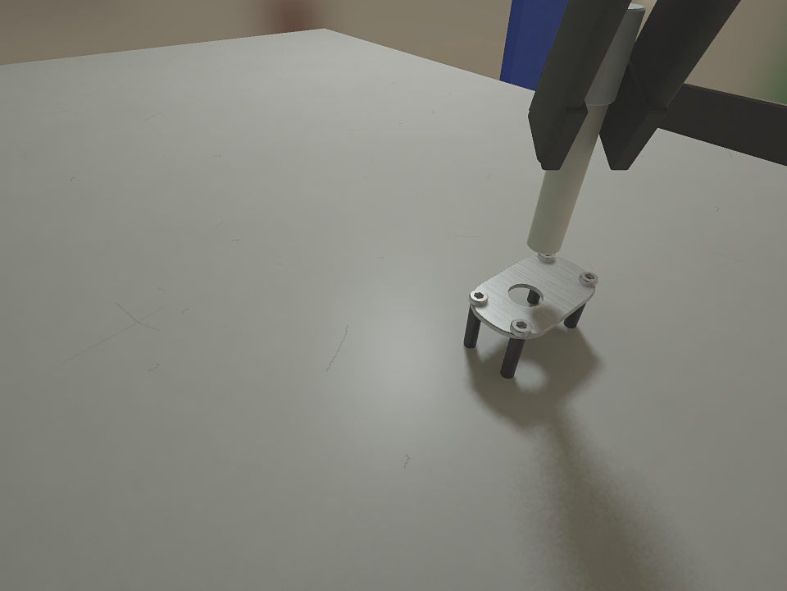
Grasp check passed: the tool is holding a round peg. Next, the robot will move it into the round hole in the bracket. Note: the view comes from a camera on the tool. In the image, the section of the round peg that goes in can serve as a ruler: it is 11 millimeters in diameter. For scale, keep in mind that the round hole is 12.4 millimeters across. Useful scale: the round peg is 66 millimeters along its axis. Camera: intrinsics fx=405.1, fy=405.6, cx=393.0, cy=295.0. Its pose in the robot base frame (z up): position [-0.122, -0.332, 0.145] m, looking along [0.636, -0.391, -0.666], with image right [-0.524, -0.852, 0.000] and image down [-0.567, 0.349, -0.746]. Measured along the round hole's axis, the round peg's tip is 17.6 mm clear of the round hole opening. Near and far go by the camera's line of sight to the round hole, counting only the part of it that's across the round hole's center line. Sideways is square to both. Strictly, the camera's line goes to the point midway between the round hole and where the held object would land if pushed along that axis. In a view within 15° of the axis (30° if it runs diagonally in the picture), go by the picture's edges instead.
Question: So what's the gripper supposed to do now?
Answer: Move the round peg 1.0 mm left and 5.3 mm to the near side. Then push it straight in.
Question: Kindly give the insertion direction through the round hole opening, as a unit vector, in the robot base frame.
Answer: [0.00, 0.00, -1.00]
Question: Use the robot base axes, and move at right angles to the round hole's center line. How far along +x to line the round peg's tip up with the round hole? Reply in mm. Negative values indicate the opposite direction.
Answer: -2.2
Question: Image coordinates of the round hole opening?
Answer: x=525, y=294
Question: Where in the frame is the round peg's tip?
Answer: x=543, y=246
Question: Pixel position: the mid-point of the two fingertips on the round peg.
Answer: x=575, y=139
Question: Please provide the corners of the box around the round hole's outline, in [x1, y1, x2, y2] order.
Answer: [507, 283, 543, 306]
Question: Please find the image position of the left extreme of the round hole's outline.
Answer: x=508, y=290
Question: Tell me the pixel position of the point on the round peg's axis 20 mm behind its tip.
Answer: x=559, y=191
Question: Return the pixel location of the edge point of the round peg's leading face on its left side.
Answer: x=529, y=243
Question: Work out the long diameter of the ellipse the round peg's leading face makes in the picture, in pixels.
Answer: 29 px
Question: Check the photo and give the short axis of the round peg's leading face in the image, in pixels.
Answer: 15 px
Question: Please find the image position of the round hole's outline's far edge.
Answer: x=528, y=284
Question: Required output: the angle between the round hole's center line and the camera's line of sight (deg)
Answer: 51°
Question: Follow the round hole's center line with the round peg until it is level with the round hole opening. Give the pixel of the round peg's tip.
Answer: x=531, y=286
